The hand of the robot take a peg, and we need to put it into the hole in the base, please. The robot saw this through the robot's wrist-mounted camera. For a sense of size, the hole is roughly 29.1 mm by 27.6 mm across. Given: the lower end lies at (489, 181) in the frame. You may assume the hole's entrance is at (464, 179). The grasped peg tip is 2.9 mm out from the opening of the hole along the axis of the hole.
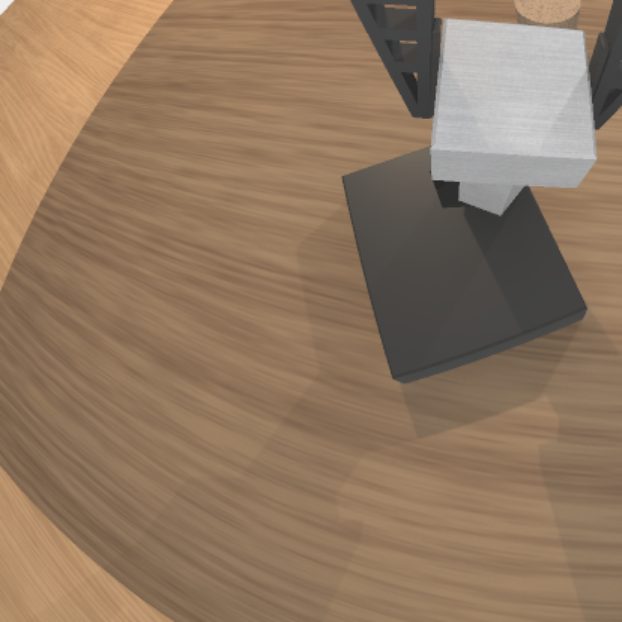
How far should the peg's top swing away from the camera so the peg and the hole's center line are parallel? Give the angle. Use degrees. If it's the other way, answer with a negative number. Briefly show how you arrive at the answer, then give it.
Lower end at (489, 181)
50 mm back along its center line: (506, 119)
If it were straight, that would be at (476, 99)
The difference has a component of 23.4 px toward the camera
At about 2.63 px/mm, that's 23.4 / 2.63 = 8.9 mm
Its top leans asin(8.9 / 50) = 10° that way, so its lower end points away from the camera
So: 10

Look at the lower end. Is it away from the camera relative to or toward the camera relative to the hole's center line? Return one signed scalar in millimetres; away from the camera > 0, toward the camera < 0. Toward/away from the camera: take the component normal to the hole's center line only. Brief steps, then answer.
Lower end at (489, 181), hole at (464, 179)
Gap along the axis ≈ 2.9 mm
Pushed straight in, it lands at (490, 185)
Its miss has a component of 11.1 px toward the camera
Scale that way ≈ 2.18 px/mm
Offset = 11.1 / 2.18 = 5.1 mm
So: -5.1

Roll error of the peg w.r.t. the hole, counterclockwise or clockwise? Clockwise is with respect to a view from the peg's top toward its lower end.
Clockwise

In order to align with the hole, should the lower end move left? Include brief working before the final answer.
Lower end at (489, 181), hole at (464, 179)
Gap along the axis ≈ 2.9 mm
Pushed straight in, it lands at (490, 185)
Its miss has a component of 23.7 px right
Scale that way ≈ 2.53 px/mm
Offset = 23.7 / 2.53 = 9.4 mm
So: Yes

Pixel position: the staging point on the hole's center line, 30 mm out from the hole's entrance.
(454, 135)

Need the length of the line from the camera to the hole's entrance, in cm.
19.0 cm
